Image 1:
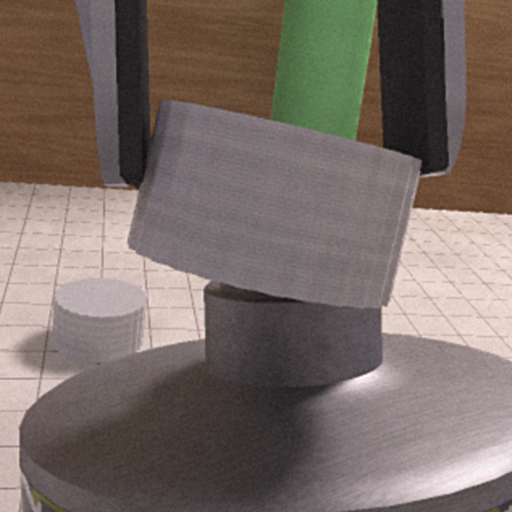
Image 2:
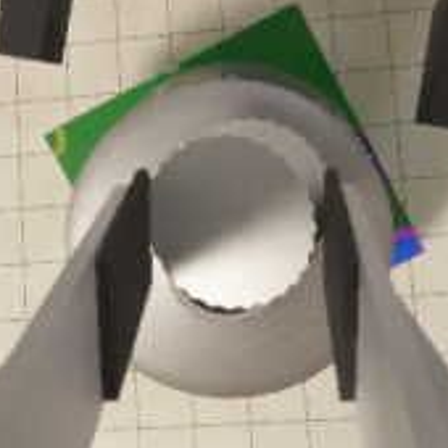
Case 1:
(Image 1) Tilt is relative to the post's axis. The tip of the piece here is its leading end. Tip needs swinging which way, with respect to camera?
Away from the camera.
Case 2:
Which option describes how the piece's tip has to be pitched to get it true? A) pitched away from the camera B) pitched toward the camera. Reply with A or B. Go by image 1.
A
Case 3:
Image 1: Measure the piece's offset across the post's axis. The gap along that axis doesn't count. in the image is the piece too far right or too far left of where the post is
too far left
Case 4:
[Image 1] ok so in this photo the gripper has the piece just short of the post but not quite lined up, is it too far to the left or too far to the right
too far to the left
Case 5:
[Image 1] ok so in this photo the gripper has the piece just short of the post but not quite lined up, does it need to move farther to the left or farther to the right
farther to the right
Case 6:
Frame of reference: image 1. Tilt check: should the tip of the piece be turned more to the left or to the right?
right
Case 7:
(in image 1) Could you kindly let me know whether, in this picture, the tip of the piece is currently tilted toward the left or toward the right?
The tip is tilted toward the left.
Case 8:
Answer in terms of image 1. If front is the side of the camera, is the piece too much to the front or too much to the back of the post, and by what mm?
Too much to the front, 15 mm.
